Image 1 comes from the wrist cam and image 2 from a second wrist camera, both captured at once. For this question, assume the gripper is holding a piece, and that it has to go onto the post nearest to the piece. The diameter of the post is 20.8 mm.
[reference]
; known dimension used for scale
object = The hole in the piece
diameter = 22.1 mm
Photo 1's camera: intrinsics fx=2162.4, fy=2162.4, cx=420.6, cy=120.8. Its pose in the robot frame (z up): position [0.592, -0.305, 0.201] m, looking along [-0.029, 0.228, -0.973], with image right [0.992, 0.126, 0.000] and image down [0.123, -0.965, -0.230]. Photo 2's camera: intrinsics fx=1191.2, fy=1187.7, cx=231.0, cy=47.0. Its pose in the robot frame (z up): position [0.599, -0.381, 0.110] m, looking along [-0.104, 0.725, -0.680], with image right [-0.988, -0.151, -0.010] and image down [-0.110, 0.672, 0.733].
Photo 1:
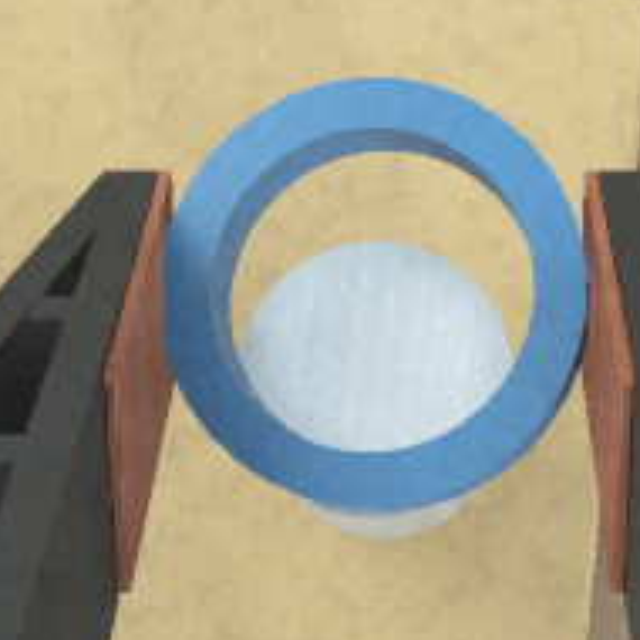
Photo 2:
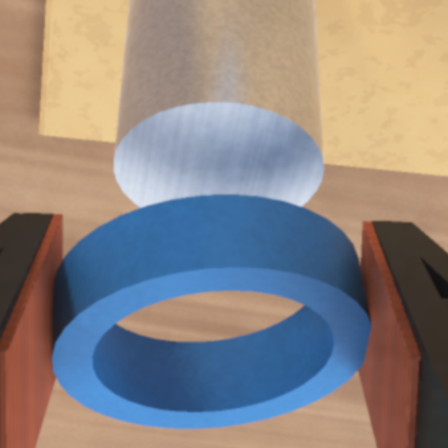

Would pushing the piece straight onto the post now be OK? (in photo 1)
No. Swing the piece's rear end 6° to the right, pivoting on its leading end. Move the piece 0.8 mm to the left and 4.1 mm toward the bottom of the picture. Then push it straight on.
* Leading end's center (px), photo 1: (383, 303)
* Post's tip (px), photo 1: (374, 378)
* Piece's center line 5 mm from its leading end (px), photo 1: (375, 292)
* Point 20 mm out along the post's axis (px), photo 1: (368, 343)
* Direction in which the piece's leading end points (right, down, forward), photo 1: [0.10, 0.22, 0.97]
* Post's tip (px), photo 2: (218, 170)
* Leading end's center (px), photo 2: (207, 283)
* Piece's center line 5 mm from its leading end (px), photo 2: (211, 329)
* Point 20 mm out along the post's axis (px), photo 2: (214, 353)
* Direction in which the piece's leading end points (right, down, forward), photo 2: [-0.09, -0.73, 0.68]
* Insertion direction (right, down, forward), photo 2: [0.01, -0.73, 0.68]
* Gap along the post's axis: 10.4 mm
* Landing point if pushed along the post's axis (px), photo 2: (209, 194)
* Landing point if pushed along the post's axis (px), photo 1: (386, 323)
